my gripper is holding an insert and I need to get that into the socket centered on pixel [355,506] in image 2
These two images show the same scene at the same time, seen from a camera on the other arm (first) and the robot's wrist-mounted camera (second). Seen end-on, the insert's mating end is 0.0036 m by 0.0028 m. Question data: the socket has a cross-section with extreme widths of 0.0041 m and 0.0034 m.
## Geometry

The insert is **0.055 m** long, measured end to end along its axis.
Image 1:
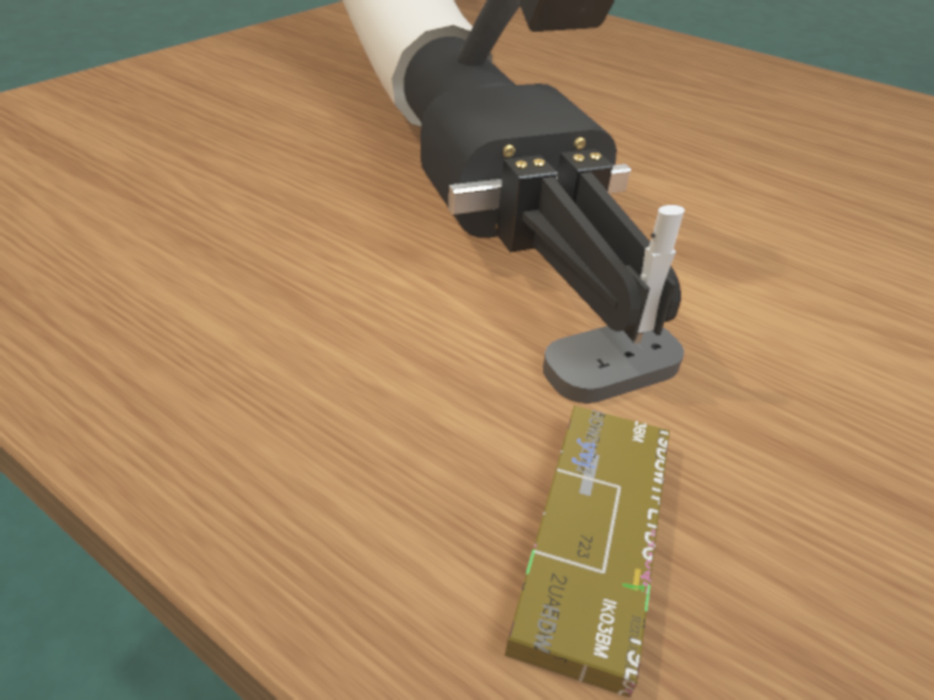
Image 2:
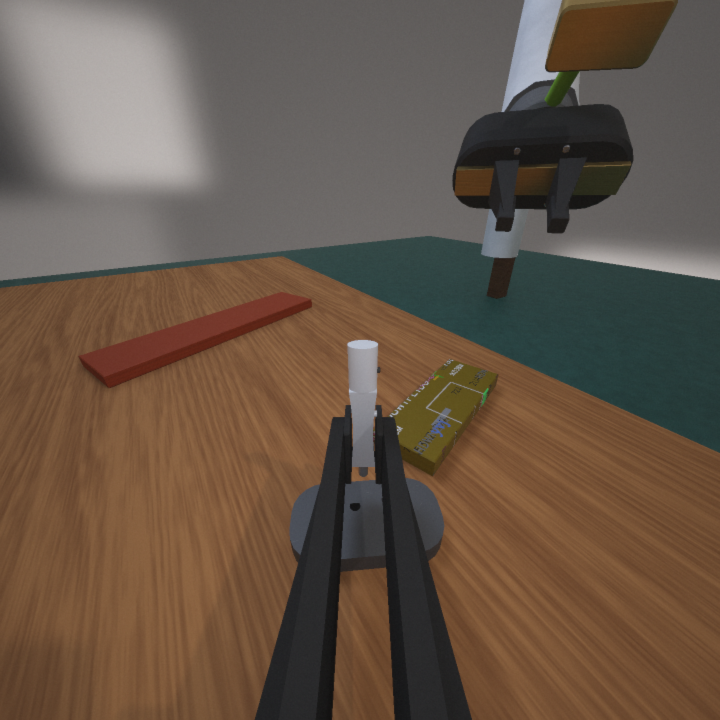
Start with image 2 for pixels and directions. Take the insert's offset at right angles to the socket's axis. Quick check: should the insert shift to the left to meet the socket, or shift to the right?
It should shift to the left.
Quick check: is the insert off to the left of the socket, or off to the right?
It's off to the right.
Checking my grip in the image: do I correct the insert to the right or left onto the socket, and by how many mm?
Left, 3.3 mm
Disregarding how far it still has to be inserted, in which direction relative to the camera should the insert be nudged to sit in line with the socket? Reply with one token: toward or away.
toward
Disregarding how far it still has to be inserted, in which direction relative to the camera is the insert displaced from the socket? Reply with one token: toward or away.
away
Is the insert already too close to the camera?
No
